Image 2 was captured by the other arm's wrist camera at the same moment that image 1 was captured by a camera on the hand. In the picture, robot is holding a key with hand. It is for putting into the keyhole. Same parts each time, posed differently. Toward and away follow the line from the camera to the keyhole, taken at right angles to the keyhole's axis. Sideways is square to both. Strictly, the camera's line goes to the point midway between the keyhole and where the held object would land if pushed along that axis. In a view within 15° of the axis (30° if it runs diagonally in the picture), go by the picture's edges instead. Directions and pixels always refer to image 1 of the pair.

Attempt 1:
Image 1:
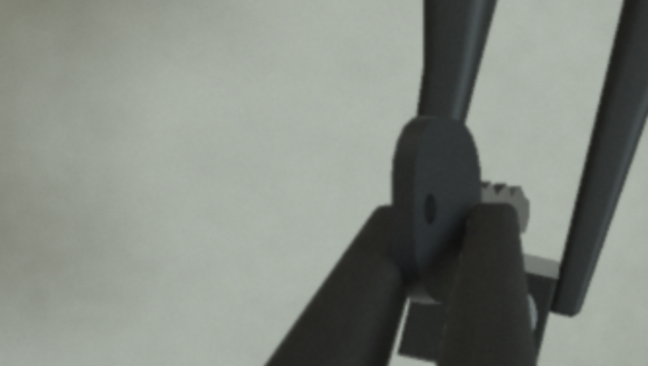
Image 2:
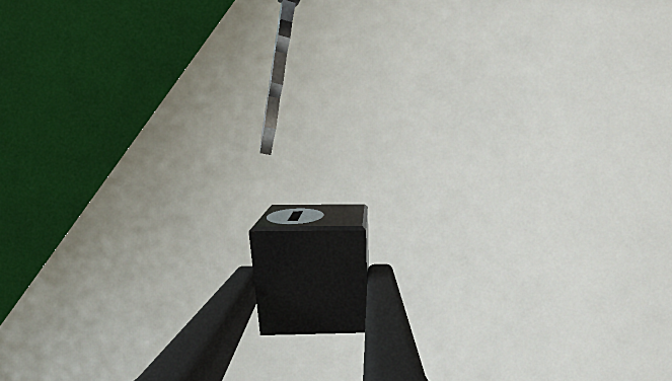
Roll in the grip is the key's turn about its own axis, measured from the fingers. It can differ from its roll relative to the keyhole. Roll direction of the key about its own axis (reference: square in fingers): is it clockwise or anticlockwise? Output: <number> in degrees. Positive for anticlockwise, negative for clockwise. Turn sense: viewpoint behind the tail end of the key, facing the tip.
-1
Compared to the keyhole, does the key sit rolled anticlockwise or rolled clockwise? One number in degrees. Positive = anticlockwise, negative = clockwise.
+14
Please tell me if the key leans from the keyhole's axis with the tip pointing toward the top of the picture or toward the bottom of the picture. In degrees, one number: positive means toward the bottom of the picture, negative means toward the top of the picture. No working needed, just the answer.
+4
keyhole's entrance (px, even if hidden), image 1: (500, 316)
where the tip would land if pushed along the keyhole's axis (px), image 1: (530, 202)

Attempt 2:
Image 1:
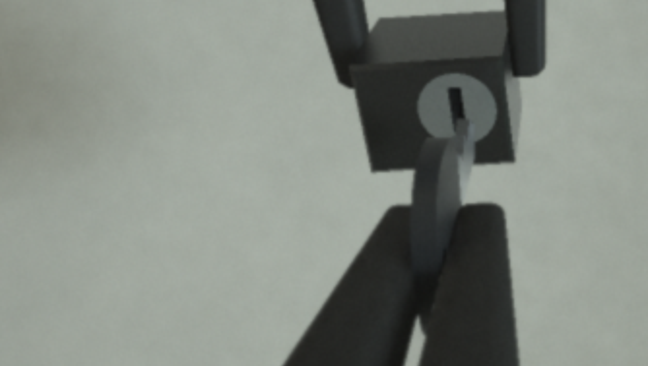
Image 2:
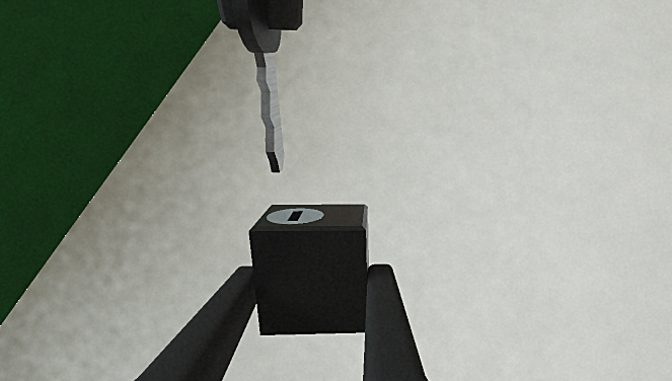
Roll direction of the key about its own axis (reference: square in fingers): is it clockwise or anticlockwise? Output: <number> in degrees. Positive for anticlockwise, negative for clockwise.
0
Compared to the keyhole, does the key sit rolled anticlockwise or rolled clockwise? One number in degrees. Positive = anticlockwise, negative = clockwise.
-4
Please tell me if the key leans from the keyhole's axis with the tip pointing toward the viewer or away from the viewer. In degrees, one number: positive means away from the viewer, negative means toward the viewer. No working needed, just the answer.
+3
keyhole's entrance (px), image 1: (457, 109)
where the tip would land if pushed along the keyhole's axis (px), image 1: (474, 102)

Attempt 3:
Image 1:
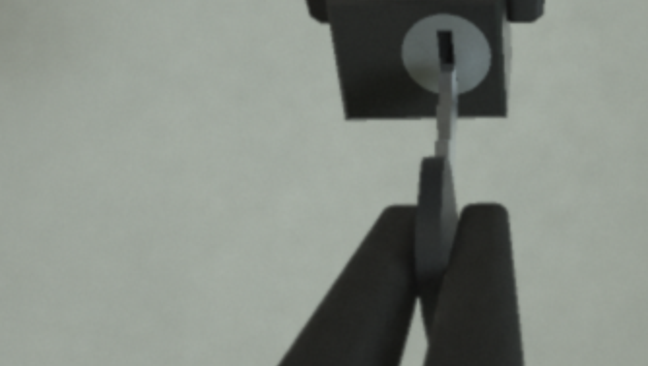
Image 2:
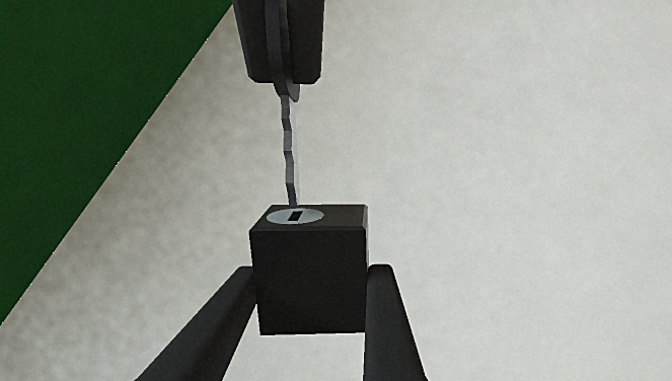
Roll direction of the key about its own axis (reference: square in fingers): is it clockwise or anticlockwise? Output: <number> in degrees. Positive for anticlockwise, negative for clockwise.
-1
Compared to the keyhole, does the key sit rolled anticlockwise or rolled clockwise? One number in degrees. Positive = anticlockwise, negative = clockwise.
0
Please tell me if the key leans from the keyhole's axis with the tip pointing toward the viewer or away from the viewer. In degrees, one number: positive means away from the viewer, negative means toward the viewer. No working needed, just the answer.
-14
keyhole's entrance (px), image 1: (446, 55)
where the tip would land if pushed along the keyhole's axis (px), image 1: (450, 64)

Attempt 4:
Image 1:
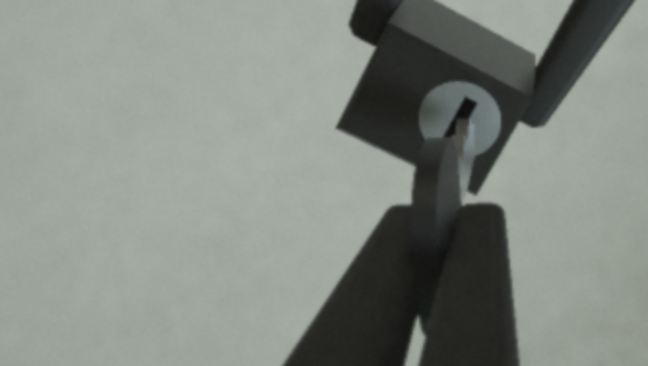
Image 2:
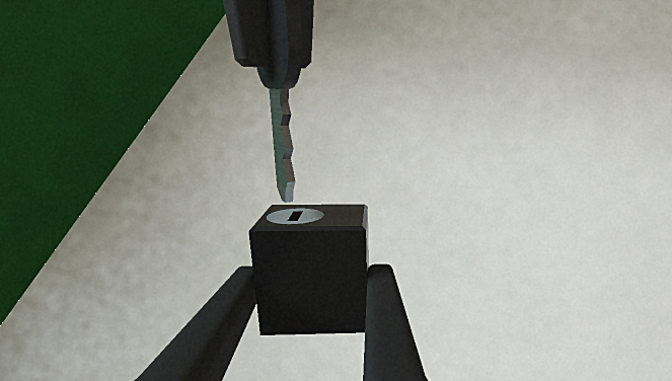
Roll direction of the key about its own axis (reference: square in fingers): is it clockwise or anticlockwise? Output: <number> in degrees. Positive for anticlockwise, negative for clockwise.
0
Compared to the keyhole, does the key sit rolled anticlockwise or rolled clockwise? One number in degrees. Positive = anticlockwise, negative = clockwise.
+30
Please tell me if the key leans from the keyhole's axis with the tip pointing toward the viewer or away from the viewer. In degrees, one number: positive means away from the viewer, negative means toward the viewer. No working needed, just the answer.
-1
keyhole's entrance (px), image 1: (460, 120)
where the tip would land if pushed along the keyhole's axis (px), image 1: (470, 120)

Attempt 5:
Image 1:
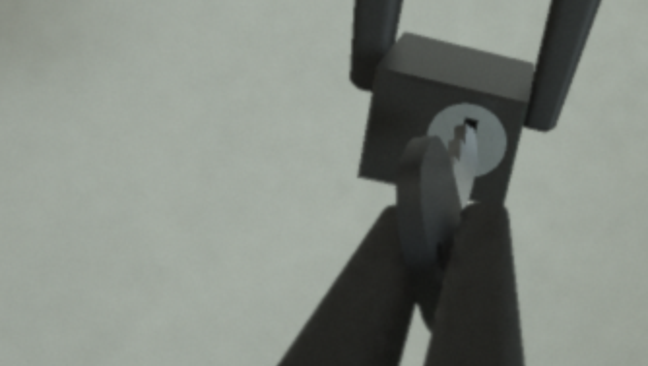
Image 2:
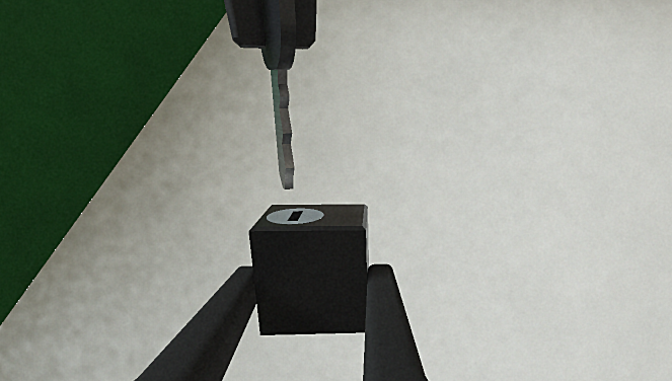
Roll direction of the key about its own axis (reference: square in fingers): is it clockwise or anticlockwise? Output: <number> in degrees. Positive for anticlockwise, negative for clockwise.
+8
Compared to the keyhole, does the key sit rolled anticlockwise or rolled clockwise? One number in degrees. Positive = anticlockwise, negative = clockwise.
+23
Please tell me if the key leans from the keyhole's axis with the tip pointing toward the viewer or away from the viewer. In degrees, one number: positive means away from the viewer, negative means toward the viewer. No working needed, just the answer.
0
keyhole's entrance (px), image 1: (467, 141)
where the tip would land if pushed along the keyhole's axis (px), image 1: (474, 120)

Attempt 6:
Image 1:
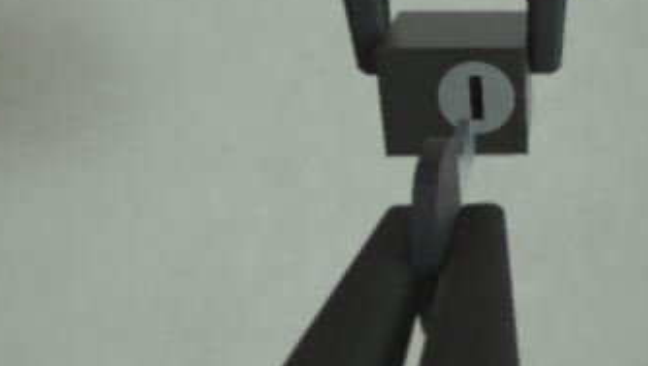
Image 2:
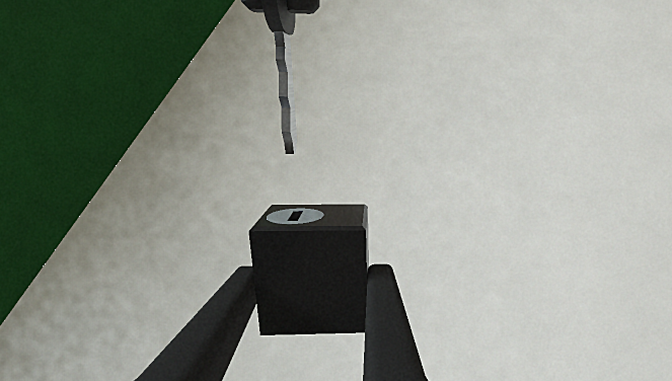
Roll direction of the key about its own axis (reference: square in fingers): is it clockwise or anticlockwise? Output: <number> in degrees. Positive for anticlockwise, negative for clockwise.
0
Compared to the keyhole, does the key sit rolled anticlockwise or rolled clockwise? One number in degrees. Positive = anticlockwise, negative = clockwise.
0
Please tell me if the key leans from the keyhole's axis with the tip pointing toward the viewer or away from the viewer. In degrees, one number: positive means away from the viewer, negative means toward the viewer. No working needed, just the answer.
0
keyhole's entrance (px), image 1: (476, 98)
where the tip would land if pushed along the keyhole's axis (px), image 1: (476, 98)
